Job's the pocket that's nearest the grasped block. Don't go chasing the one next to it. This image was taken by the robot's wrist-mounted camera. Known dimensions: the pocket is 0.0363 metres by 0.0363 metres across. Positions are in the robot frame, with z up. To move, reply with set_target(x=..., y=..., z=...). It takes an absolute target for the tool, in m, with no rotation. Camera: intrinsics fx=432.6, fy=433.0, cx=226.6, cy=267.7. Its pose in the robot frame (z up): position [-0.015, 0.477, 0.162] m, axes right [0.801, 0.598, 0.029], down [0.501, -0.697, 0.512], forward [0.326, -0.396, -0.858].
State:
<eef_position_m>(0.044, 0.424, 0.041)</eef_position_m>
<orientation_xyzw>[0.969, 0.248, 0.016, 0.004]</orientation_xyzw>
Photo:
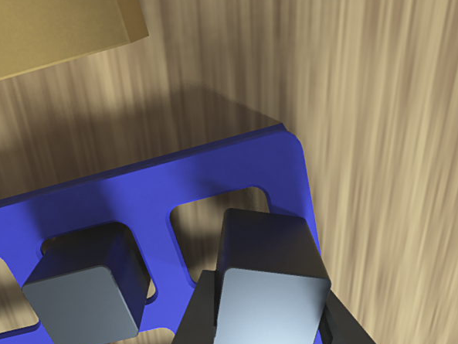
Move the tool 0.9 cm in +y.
set_target(x=0.044, y=0.433, z=0.041)
